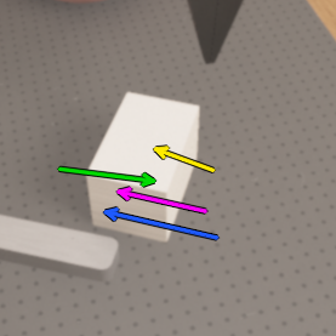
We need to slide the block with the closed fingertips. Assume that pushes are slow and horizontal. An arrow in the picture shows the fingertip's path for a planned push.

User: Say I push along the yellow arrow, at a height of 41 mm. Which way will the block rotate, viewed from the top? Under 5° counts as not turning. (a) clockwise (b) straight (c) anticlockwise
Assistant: b

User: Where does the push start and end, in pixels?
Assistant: From [213, 170] to [156, 149]
